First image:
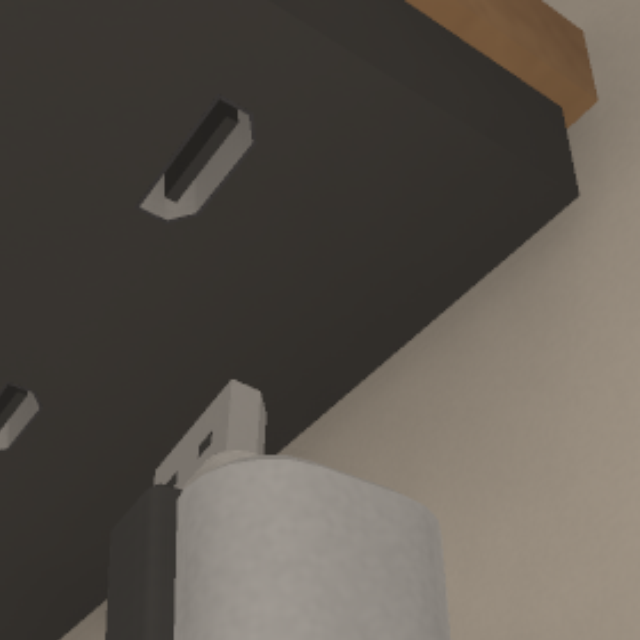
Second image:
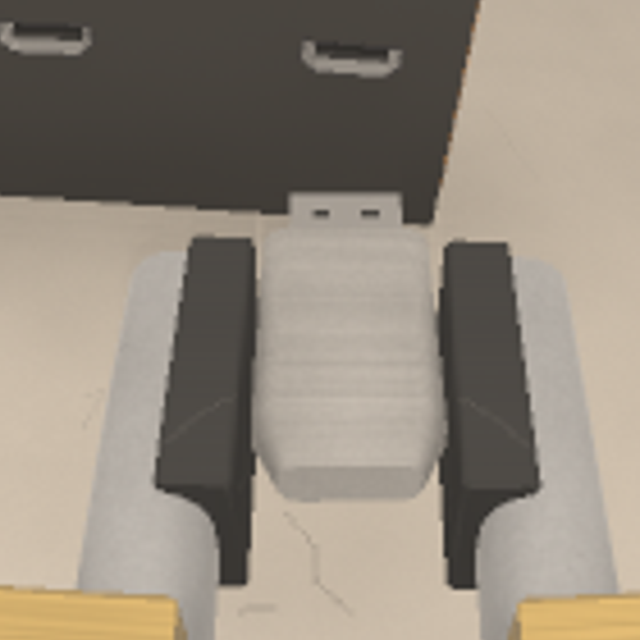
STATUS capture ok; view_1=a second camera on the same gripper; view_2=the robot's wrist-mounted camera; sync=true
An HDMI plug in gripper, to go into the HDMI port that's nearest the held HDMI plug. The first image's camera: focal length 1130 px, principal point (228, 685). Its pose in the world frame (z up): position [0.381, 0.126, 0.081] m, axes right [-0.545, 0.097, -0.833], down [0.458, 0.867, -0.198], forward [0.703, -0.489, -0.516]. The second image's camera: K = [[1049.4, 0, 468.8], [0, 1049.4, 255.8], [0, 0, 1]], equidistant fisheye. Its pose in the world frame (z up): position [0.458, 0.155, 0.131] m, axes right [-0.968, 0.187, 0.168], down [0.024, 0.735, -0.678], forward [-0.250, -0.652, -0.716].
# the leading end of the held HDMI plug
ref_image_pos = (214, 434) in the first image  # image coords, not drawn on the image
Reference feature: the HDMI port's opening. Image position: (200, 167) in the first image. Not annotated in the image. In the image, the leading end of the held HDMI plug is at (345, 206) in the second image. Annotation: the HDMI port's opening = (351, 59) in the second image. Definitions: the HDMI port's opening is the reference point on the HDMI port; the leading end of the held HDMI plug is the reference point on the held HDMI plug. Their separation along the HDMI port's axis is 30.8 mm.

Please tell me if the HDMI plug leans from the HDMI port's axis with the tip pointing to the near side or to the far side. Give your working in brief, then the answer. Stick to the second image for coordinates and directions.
Tip at (345, 206)
30 mm back along its center line: (347, 376)
If it were straight, that would be at (341, 395)
The difference has a component of 18.5 px to the near side
At about 5.34 px/mm, that's 18.5 / 5.34 = 3.5 mm
Its tail end leans asin(3.5 / 30) = 7° that way, so its tip points to the far side
Final answer: Far side

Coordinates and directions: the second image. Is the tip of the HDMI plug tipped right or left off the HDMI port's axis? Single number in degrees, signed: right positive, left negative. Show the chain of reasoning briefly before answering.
Tip at (345, 206)
30 mm back along its center line: (347, 376)
If it were straight, that would be at (341, 395)
The difference has a component of 6.3 px right
At about 9.12 px/mm, that's 6.3 / 9.12 = 0.7 mm
Its tail end leans asin(0.7 / 30) = 1° that way, so its tip points left
Final answer: -1

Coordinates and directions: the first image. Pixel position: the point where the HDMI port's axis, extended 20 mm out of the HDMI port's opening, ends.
(204, 331)

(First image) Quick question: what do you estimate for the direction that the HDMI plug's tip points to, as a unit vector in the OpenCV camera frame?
[0.06, -0.88, 0.47]

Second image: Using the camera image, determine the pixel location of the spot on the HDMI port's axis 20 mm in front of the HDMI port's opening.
(347, 146)

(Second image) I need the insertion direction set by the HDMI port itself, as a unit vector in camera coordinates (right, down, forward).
[-0.06, -0.73, 0.68]

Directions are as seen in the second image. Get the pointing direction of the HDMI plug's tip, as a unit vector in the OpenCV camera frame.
[-0.10, -0.65, 0.75]

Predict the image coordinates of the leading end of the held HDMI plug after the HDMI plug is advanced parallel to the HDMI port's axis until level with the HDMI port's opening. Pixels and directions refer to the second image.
(350, 64)

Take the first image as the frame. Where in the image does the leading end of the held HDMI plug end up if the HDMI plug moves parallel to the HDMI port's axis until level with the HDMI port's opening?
(207, 171)
